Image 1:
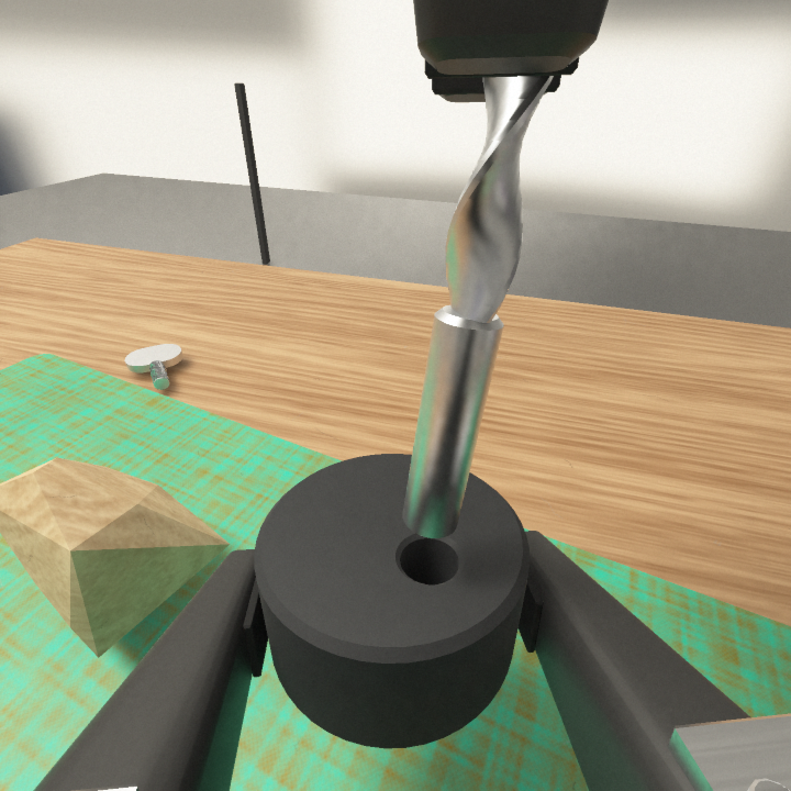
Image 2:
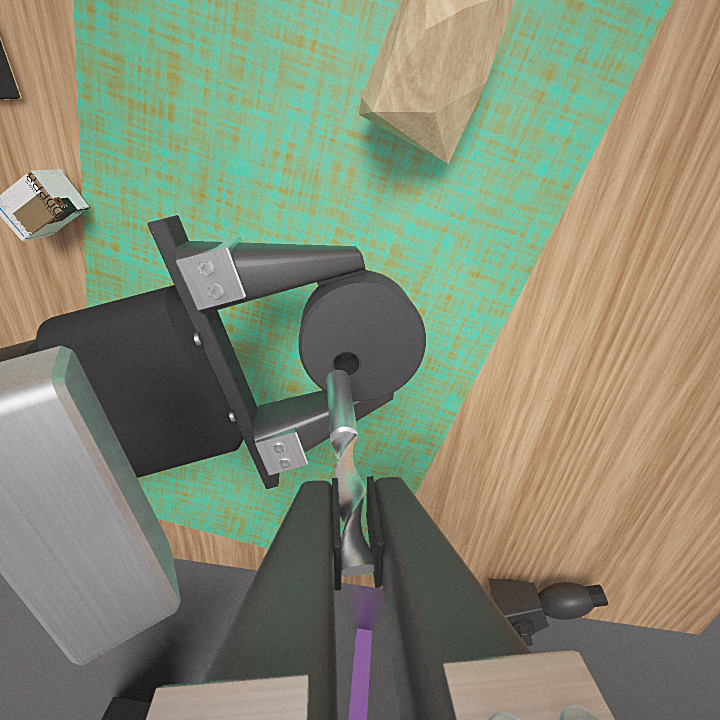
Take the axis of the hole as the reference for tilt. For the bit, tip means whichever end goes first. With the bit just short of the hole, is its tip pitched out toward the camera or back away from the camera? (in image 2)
Out toward the camera

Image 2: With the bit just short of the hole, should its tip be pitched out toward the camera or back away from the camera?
Back away from the camera

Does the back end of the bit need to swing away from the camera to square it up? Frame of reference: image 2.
No

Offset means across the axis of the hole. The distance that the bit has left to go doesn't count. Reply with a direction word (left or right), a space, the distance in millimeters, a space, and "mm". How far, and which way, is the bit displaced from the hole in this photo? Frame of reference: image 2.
left 3.5 mm

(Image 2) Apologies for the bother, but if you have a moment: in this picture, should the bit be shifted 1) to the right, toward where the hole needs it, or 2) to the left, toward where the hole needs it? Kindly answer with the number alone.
1

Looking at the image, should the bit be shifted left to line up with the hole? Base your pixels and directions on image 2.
No
